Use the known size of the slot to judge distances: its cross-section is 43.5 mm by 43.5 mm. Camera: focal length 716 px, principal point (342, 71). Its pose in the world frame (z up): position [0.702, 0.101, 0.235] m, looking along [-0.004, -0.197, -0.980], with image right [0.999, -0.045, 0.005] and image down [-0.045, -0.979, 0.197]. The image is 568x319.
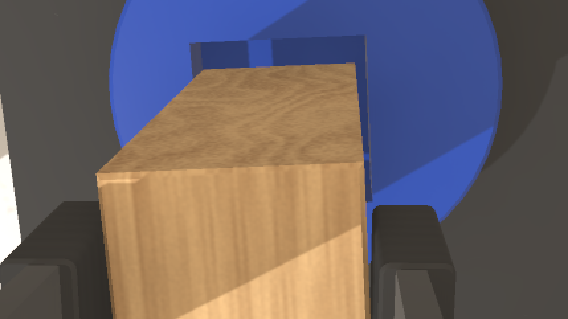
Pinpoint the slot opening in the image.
(283, 124)
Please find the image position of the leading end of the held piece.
(283, 138)
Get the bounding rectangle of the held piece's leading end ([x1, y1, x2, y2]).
[207, 65, 357, 208]
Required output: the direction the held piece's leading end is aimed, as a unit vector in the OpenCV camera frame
[0.00, -0.19, 0.98]
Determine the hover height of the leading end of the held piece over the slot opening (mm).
2.2 mm
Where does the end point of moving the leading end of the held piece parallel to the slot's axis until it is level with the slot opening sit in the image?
(284, 135)
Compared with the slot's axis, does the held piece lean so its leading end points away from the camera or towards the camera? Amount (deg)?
0°
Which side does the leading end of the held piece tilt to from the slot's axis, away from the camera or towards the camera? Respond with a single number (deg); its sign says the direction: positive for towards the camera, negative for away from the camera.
0
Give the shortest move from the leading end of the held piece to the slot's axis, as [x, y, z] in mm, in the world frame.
[-0.2, 3.0, 0.0]
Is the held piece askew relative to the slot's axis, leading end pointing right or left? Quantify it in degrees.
0°
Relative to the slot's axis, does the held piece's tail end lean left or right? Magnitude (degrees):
0°
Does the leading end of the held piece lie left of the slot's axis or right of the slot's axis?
right
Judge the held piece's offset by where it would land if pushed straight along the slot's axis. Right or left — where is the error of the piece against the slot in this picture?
Right
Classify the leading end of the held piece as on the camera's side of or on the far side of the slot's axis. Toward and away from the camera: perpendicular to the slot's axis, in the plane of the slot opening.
far side
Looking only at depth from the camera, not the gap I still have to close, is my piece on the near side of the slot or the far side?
It's on the far side.
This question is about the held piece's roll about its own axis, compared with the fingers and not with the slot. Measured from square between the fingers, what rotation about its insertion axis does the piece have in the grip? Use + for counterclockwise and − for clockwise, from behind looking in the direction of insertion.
3°
